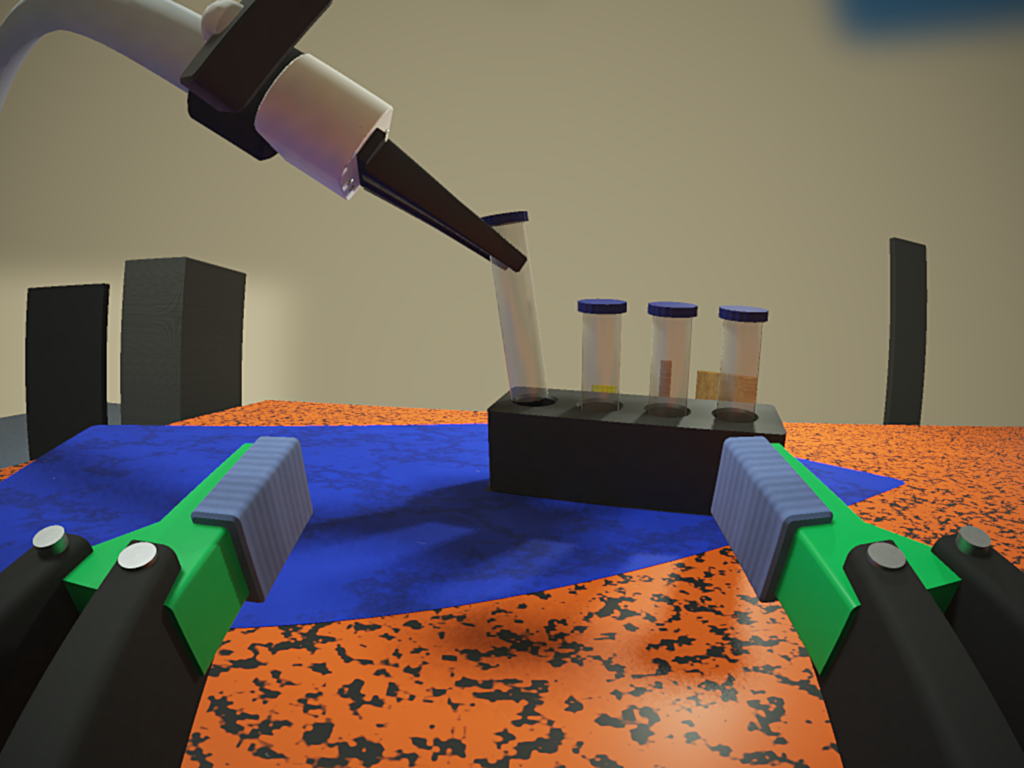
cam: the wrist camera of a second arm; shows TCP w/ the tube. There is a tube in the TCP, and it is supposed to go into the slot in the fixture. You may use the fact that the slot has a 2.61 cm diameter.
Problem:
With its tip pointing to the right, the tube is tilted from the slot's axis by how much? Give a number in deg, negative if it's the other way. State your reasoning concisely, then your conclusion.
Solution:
Tip at (529, 397)
50 mm back along its center line: (519, 321)
If it were straight, that would be at (529, 320)
The difference has a component of 10.2 px to the left
At about 1.6 px/mm, that's 10.2 / 1.6 = 6.4 mm
Its rear end leans asin(6.4 / 50) = 7° that way, so its tip points to the right
Answer: +7
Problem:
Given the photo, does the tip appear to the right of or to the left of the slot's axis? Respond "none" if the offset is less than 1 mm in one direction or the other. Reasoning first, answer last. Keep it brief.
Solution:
Tip at (529, 397), slot at (535, 399)
Gap along the axis ≈ 1.5 mm
Pushed straight in, it lands at (529, 400)
Its miss has a component of 5.1 px to the left
Scale that way ≈ 1.55 px/mm
Offset = 5.1 / 1.55 = 3.3 mm
Answer: left
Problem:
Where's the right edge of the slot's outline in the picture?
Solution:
(555, 399)
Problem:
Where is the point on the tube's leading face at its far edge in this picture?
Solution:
(529, 393)
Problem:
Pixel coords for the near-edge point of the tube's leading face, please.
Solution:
(529, 402)
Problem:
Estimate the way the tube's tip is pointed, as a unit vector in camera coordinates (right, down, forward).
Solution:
[0.14, 0.96, 0.25]
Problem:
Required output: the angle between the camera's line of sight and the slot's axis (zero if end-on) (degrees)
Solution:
73°
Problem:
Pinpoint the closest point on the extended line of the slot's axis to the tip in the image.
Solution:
(535, 397)
